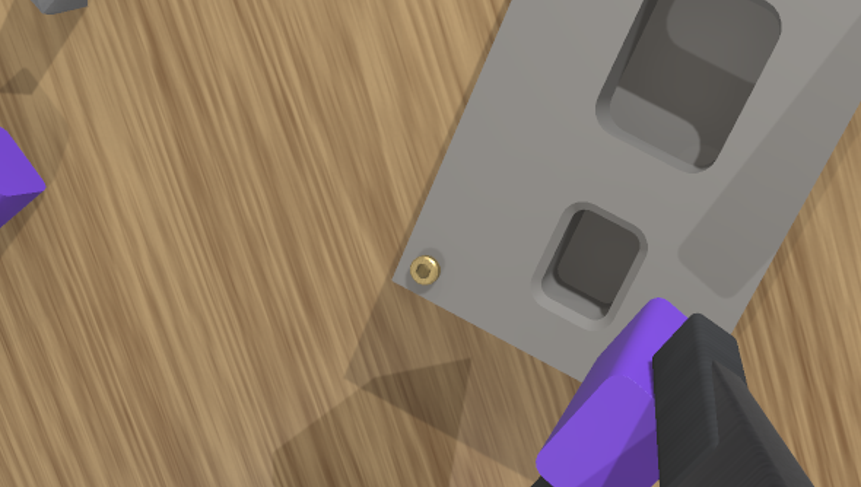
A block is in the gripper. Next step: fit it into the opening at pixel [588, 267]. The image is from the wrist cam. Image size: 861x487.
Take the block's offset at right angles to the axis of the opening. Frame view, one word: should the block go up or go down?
up

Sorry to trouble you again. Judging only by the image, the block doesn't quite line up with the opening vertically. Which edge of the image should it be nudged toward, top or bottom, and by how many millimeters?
Top, 11.3 mm

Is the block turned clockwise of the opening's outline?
Yes.

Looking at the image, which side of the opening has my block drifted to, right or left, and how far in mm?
Right, 14.2 mm
